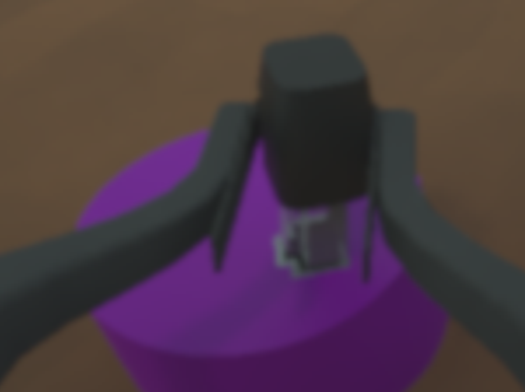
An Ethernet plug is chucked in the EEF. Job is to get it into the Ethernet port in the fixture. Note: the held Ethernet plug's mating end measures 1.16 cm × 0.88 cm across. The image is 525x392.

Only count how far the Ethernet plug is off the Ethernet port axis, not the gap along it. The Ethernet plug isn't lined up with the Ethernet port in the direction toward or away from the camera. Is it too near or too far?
Too near
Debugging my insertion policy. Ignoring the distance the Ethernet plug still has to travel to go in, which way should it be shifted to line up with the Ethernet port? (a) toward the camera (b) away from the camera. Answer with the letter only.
b
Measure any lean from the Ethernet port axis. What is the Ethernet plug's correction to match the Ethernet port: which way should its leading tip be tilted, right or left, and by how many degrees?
Right, 11 degrees
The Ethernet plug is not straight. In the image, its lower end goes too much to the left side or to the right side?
left
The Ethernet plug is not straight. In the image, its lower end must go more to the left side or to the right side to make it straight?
right
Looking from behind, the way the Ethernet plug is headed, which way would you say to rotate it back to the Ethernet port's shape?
Clockwise.
